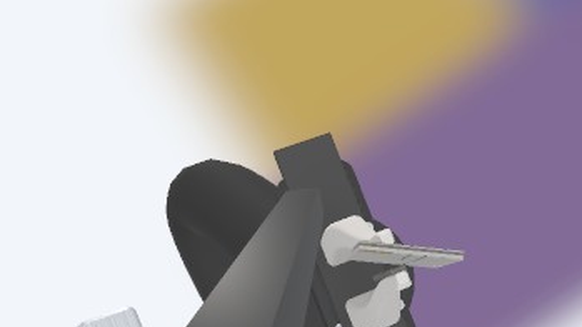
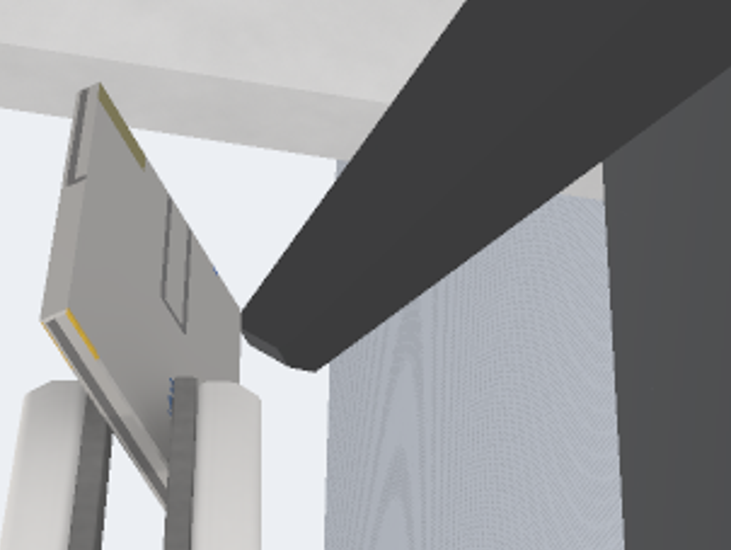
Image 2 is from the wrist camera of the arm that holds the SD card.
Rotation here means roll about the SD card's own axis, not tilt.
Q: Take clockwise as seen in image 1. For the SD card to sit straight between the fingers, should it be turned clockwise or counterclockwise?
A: Counterclockwise

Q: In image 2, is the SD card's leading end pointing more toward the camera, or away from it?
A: Away
